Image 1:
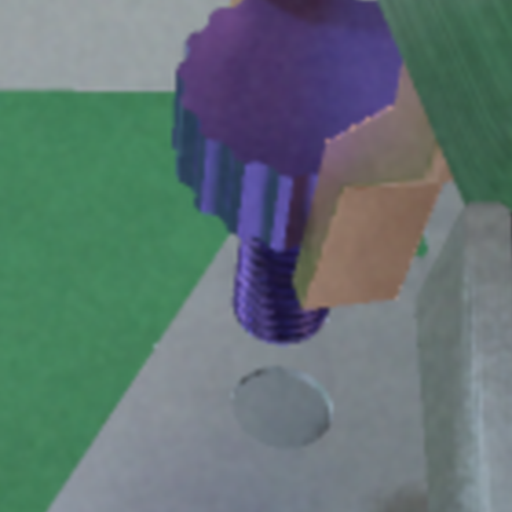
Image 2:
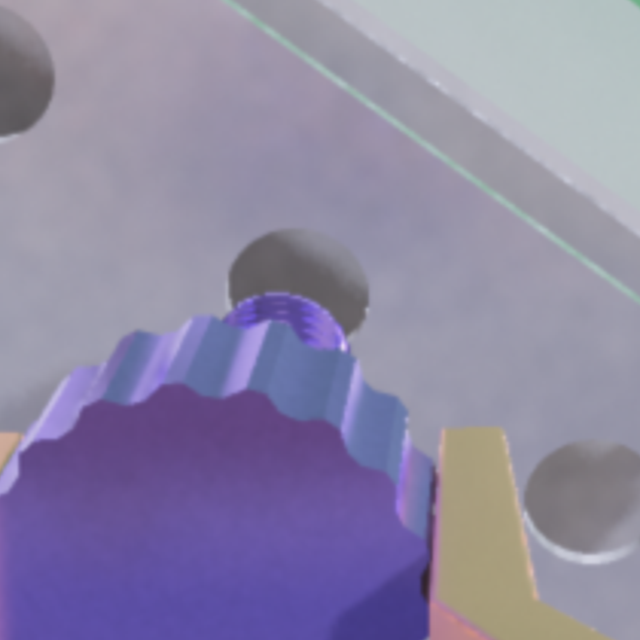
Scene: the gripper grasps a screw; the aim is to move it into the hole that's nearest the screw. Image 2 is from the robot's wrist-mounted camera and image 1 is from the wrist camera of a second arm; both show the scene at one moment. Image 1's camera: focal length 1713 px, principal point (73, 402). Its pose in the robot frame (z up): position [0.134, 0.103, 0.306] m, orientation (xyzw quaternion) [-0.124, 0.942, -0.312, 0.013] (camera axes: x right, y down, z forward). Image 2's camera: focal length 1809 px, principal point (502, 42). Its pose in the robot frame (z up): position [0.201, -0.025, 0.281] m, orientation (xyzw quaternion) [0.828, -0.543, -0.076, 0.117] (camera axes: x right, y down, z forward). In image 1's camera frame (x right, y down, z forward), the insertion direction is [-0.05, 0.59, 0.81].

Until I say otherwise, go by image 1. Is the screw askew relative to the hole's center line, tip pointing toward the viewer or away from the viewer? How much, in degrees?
Away, 2°
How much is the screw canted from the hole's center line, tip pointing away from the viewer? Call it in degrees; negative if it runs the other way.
2
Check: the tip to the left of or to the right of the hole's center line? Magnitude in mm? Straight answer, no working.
Left, 3.2 mm
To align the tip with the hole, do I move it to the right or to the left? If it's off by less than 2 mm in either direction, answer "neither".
Right
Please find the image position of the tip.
(280, 309)
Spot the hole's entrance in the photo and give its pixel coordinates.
(282, 406)
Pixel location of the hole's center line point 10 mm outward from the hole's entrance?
(294, 360)
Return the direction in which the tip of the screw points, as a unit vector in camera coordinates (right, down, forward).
[0.01, 0.58, 0.82]
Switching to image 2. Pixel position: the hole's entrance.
(297, 295)
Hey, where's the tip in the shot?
(279, 358)
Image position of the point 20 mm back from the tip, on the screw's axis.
(244, 467)
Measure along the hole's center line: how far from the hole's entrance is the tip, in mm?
19.7 mm
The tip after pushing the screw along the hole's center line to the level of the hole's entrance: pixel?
(305, 263)
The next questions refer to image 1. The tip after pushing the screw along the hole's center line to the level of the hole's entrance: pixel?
(257, 404)
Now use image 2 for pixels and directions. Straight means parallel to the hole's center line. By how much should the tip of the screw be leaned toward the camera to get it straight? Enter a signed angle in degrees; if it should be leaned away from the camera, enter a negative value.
3°
